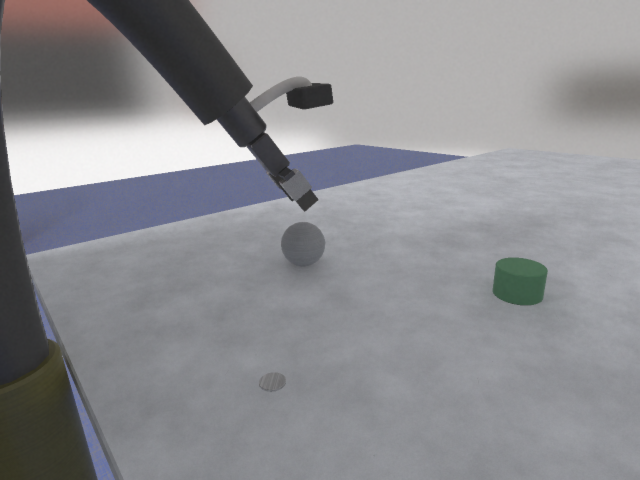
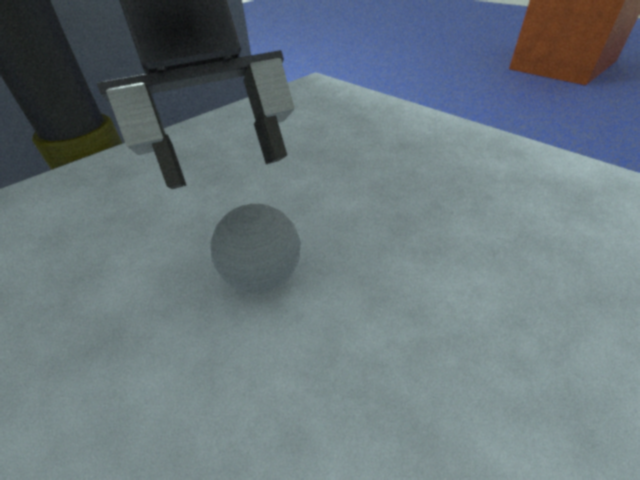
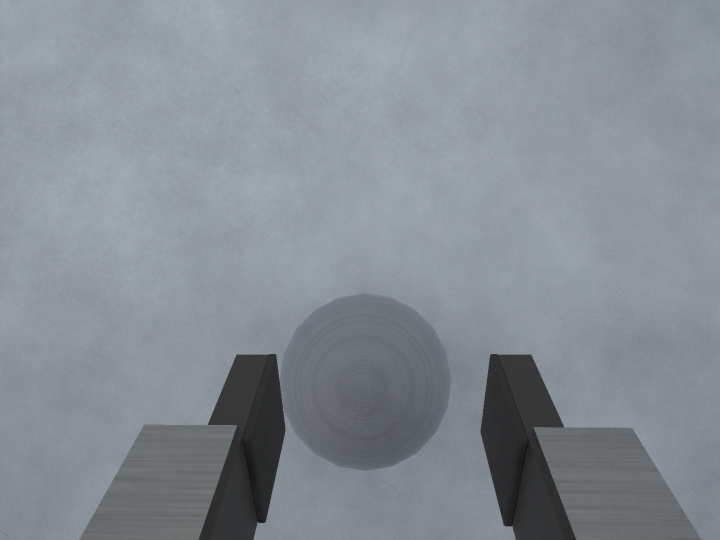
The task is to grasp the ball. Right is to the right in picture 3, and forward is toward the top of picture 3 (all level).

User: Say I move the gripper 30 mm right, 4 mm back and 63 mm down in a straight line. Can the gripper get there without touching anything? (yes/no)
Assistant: no
